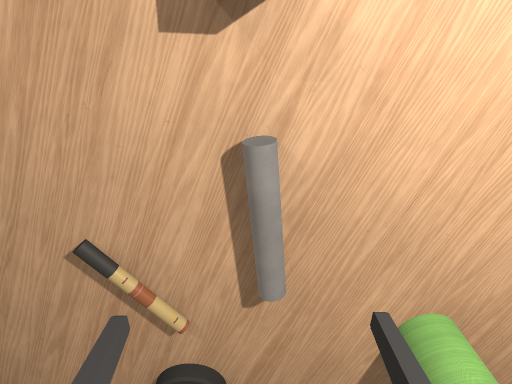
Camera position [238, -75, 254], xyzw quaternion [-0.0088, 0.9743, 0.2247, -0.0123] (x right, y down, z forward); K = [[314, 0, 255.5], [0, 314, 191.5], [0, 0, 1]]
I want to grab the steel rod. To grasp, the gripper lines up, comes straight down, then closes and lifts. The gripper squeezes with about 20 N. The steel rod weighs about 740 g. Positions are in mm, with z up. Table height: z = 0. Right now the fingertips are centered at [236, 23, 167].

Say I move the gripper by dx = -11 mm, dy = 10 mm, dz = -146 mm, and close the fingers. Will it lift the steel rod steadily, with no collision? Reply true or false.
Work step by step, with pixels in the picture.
Open fingertips: [205, 186] and [319, 185]
Their height above the table: 21 mm
Way in: clear.
The fingers overlap it by 7 mm from their tips.
They meet a corner or a slope.
That's too steep for friction to hold.
Answer: false
